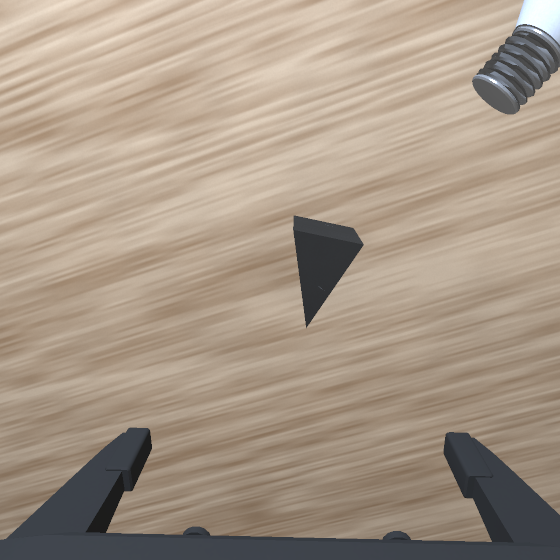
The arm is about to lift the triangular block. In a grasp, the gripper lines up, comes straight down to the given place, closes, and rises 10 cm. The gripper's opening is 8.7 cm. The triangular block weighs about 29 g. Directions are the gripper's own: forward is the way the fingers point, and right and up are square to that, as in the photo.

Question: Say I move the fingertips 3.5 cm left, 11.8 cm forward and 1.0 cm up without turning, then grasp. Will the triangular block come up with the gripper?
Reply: No

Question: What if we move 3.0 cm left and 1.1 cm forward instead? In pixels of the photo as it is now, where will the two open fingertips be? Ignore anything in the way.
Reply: (71, 414) and (336, 417)

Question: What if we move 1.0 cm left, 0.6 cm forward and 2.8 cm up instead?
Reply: (116, 345) and (414, 347)

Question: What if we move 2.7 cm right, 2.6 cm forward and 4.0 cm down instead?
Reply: (251, 483) and (482, 487)

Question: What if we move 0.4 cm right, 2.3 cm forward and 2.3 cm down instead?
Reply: (187, 449) and (426, 452)

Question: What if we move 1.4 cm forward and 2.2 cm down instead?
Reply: (170, 464) and (423, 468)

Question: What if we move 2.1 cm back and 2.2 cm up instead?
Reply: (114, 417) and (482, 422)

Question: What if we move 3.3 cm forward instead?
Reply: (179, 380) and (415, 383)
